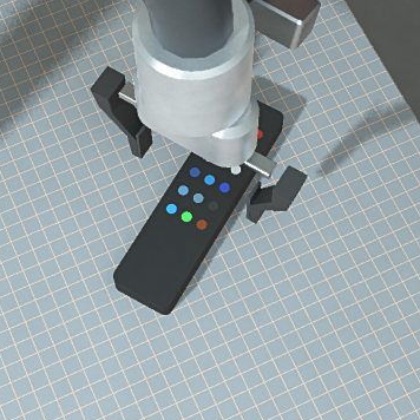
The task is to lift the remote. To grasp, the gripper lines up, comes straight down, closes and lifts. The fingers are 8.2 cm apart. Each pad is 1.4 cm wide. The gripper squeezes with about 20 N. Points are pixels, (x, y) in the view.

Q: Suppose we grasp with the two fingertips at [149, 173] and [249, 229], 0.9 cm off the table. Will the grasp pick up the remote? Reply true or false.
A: true
